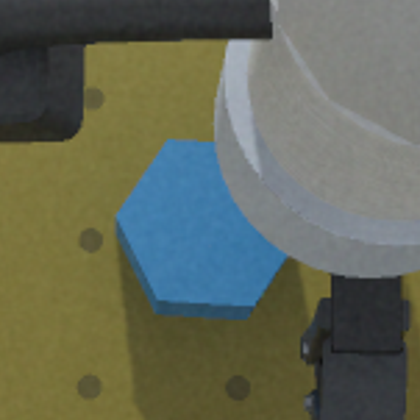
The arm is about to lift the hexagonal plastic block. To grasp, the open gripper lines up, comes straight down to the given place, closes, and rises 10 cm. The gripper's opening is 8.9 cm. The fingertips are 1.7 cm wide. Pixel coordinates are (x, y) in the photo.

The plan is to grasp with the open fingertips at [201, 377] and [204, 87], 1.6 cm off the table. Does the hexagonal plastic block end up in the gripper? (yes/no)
yes
